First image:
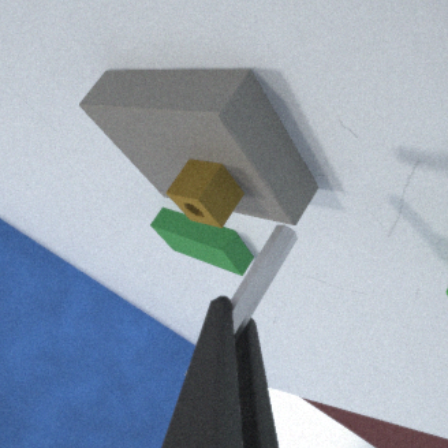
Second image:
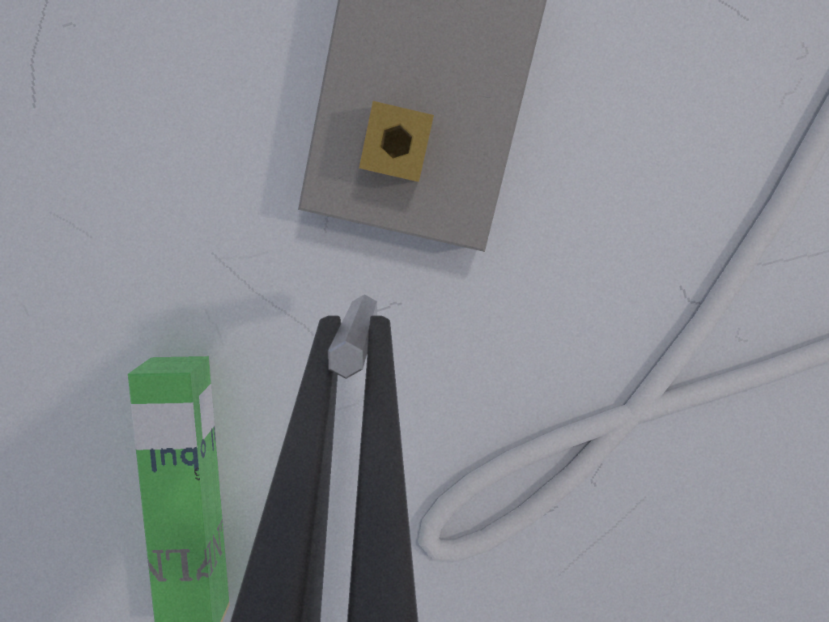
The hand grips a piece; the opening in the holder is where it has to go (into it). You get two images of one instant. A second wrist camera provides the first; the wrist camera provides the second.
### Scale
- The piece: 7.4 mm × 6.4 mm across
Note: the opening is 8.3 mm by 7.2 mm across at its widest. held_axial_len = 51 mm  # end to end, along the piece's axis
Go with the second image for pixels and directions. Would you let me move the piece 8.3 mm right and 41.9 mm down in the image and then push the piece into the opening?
No. That move goes the wrong way. Roll the piece 13° clockwise, as seen from its tail end. Move the piece 8.3 mm right and 41.9 mm up in the image. Then slide it straight in.
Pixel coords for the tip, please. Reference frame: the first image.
(288, 230)
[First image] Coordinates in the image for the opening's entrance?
(193, 210)
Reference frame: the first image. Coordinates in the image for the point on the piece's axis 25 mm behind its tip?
(245, 301)
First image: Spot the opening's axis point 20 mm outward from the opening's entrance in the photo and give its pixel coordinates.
(162, 257)
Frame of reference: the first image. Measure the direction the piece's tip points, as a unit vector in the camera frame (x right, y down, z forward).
[0.49, -0.83, 0.27]
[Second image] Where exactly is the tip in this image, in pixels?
(364, 308)
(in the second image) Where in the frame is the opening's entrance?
(396, 141)
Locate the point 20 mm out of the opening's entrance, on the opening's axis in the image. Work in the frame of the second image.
(393, 137)
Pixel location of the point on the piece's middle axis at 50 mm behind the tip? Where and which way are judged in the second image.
(346, 359)
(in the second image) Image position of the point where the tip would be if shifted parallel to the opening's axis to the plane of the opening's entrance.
(364, 307)
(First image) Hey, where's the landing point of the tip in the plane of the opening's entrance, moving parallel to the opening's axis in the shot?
(288, 230)
